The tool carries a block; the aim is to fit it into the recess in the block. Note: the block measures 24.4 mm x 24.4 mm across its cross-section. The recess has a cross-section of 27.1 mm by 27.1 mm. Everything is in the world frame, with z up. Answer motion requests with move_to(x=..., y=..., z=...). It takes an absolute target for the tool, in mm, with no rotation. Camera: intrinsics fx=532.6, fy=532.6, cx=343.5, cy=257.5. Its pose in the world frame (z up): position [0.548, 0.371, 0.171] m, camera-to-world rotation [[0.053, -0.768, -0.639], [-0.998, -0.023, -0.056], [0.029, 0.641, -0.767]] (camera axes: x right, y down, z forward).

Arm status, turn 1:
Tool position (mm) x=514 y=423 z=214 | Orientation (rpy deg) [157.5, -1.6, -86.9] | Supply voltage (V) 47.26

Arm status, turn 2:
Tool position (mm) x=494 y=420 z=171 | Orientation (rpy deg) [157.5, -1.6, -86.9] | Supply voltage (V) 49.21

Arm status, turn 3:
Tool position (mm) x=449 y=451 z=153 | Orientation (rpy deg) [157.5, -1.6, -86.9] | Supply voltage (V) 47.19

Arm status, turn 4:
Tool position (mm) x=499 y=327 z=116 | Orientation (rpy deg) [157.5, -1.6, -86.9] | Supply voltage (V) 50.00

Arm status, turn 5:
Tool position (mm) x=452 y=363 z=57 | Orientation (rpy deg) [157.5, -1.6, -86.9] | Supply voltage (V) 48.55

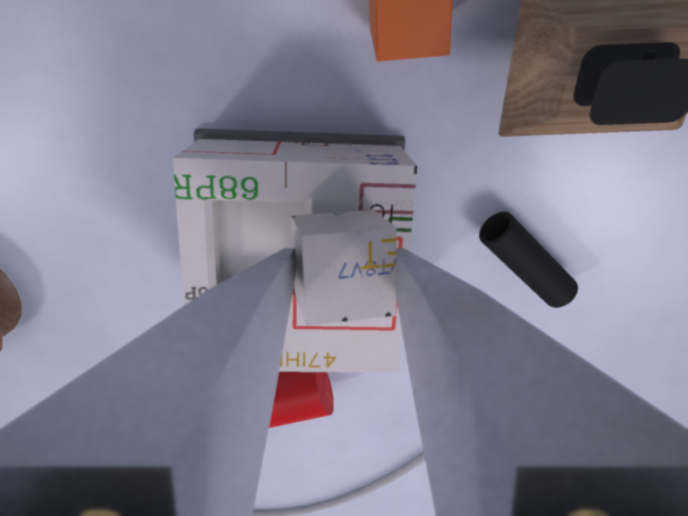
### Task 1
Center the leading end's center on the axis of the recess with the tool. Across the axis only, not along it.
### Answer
move_to(x=452, y=385, z=57)
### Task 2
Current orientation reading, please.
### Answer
[157.5, -1.6, -86.9]
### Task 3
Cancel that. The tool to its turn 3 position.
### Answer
move_to(x=449, y=451, z=153)
